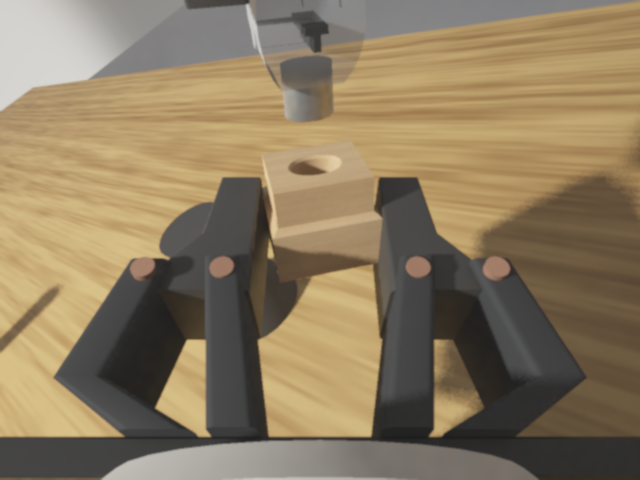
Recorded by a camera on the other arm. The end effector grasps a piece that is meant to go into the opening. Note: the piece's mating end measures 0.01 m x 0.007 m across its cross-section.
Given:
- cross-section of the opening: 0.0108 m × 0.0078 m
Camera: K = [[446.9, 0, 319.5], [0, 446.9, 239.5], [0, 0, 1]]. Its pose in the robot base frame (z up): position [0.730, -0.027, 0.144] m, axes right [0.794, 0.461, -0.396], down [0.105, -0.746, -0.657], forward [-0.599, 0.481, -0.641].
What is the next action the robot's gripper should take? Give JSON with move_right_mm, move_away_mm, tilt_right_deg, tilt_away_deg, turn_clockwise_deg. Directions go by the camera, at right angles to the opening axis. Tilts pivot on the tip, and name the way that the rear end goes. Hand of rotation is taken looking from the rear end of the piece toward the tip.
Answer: {"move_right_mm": 0.3, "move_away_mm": -0.2, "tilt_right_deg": 0, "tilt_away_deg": 0, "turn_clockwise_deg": 0}
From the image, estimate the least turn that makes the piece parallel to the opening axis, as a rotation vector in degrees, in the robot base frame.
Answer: [0, 0, 0]
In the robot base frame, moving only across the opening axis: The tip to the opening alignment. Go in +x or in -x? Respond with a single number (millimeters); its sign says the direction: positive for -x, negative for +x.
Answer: -0.3
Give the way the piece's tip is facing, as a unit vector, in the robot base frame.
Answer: [-0.24, -0.26, -0.93]
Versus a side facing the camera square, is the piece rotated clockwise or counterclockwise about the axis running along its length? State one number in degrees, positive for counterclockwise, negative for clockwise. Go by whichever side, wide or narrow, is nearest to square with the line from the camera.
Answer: +10
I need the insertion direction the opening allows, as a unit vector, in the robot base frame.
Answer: [-0.24, -0.26, -0.94]
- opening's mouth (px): x=314, y=164
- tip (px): x=309, y=115
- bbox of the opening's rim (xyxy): [290, 156, 339, 174]
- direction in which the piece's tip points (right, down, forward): [0.06, 0.78, 0.62]
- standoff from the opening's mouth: 11.3 mm
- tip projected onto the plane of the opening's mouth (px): x=313, y=164
